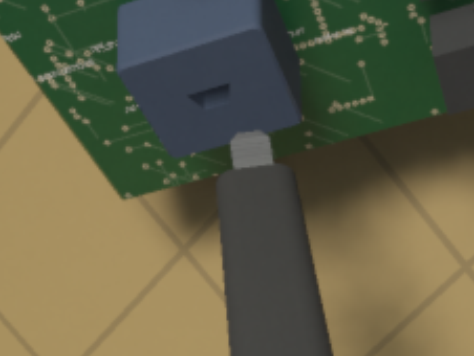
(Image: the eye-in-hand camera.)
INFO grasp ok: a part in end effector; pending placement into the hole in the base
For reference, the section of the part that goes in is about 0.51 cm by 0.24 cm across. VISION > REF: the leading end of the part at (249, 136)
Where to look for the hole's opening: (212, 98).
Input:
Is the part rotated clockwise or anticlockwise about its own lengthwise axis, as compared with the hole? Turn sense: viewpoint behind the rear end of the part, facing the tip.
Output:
clockwise
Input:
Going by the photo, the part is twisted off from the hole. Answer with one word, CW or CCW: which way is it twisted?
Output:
CW
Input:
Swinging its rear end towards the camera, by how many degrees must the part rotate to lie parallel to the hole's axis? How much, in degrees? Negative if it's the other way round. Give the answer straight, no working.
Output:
-2
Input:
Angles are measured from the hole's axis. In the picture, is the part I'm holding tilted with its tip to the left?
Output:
Yes
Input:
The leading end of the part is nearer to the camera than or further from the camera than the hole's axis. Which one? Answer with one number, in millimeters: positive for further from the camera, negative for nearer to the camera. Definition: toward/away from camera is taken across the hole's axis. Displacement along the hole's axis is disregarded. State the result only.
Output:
1.5
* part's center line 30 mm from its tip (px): (277, 328)
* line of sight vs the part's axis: 45 deg
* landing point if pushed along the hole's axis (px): (248, 108)
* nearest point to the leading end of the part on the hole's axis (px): (212, 126)
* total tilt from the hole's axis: 6 deg
